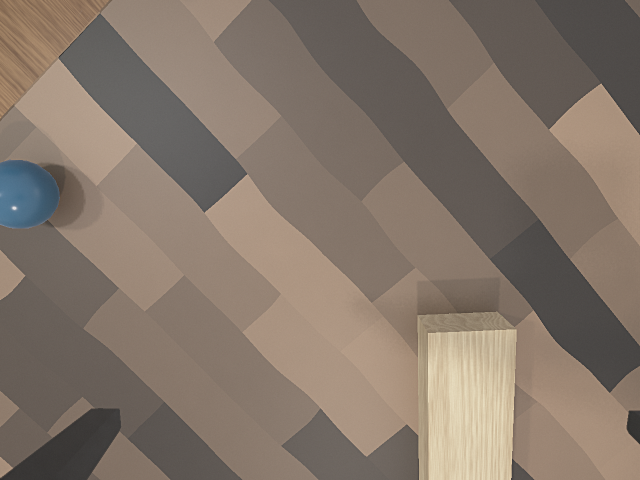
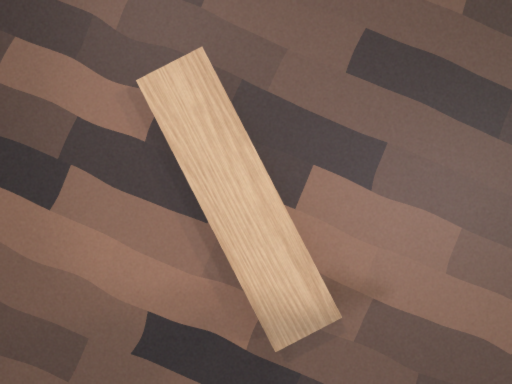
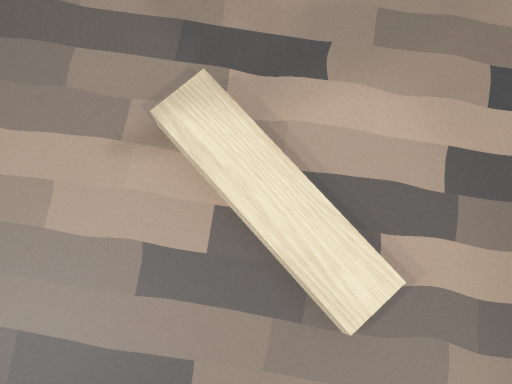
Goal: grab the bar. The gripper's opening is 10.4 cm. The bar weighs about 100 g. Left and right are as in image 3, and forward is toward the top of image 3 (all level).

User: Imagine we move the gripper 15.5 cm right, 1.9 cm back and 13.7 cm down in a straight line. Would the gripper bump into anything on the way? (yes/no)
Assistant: yes
